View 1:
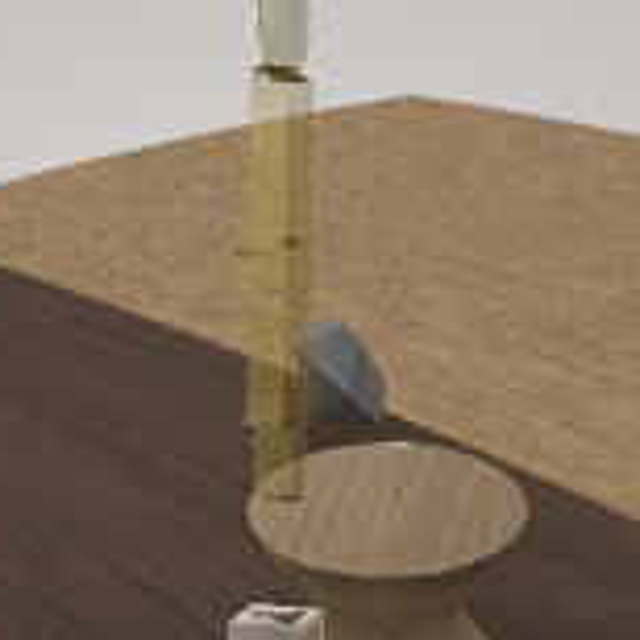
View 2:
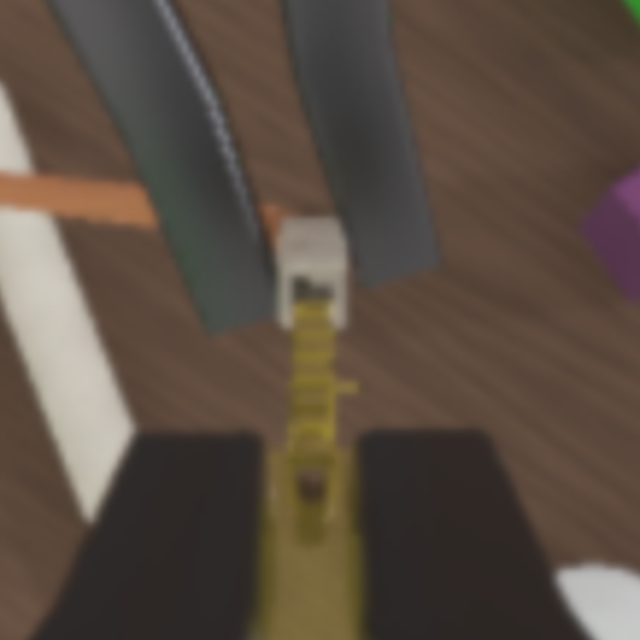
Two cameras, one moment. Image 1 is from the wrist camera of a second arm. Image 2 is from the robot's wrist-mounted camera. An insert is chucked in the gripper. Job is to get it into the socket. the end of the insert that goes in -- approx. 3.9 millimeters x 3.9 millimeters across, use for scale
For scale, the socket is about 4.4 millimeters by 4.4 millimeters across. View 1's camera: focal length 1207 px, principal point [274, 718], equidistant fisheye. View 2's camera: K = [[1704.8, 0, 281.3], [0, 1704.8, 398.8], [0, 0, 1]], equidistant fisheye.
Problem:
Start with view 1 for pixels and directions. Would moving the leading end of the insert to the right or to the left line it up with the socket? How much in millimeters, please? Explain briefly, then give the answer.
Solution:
Tip at [277, 497], socket at [276, 615]
Gap along the axis ≈ 10.8 mm
Pushed straight in, it lands at [276, 614]
Its miss has a component of 0.2 px to the right
Scale that way ≈ 11.07 px/mm
Offset = 0.2 / 11.07 = 0.0 mm
=> 0.0 mm
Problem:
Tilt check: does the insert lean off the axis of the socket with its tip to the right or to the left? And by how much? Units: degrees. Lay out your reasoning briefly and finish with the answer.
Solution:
Tip at [277, 497]
30 mm back along its center line: [282, 160]
If it were straight, that would be at [280, 160]
The difference has a component of 1.9 px to the right
At about 11.72 px/mm, that's 1.9 / 11.72 = 0.2 mm
Its back end leans asin(0.2 / 30) = 0° that way
=> 0°
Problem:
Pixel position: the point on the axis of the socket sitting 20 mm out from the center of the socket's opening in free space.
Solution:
[278, 394]
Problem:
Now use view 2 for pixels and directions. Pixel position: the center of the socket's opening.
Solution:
[312, 295]
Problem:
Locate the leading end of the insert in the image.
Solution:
[313, 323]
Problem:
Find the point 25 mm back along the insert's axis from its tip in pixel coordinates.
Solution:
[312, 399]
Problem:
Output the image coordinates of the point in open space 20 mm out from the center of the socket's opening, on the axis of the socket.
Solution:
[313, 347]
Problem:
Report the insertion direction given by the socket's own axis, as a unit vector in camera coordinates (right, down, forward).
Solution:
[0.01, -0.30, 0.95]
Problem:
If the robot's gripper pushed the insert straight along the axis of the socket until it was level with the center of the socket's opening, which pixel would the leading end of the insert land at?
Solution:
[312, 296]
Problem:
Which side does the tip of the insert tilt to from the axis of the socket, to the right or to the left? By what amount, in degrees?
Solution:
0°
